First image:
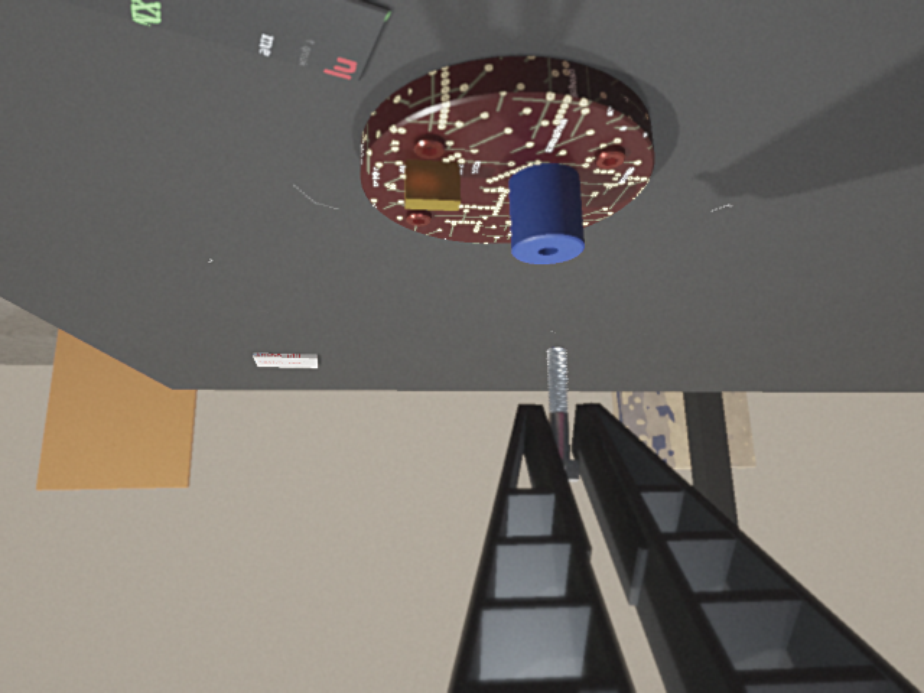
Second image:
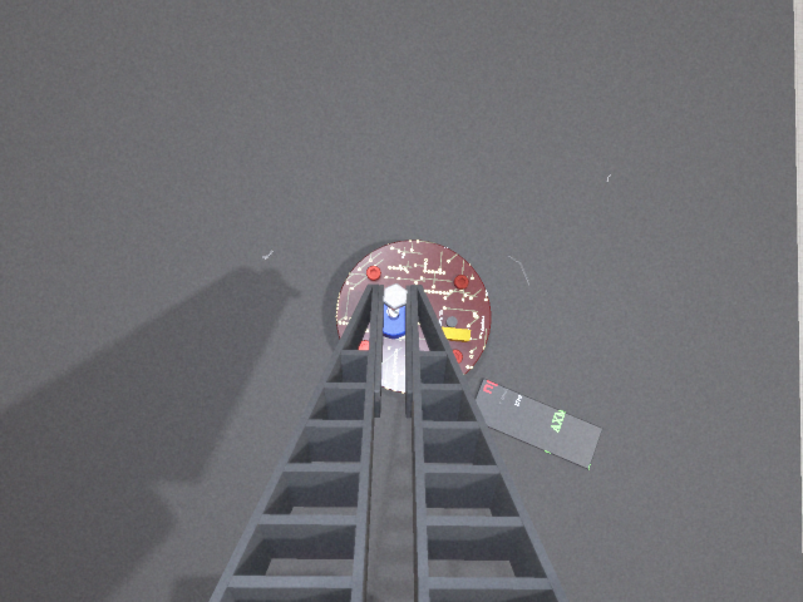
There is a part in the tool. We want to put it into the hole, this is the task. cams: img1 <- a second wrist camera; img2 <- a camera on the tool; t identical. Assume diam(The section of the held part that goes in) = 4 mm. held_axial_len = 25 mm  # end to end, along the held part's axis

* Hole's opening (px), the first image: (548, 251)
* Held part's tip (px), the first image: (556, 349)
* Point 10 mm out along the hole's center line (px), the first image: (550, 297)
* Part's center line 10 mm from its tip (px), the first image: (558, 400)
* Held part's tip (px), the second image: (392, 311)
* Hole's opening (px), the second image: (393, 314)
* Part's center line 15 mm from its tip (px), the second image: (394, 302)
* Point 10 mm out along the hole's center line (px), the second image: (393, 310)
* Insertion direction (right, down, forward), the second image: [-0.02, 0.16, 0.99]
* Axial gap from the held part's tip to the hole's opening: 21.1 mm
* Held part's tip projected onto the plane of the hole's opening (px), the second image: (392, 319)
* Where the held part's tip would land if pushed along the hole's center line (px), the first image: (550, 248)
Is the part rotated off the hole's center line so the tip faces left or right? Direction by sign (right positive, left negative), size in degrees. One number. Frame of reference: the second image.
-2
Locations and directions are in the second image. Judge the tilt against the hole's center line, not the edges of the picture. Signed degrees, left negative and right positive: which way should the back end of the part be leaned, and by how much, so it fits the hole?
-2°
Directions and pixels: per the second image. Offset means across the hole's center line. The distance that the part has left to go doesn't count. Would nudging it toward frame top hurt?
No
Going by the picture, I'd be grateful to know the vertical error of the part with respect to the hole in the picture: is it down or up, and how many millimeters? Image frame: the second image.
Down, 1.7 mm
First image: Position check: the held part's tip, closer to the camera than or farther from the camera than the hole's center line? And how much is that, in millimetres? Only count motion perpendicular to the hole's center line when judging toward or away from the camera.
1.6 mm closer
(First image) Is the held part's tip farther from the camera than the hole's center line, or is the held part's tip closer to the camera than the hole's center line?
Closer
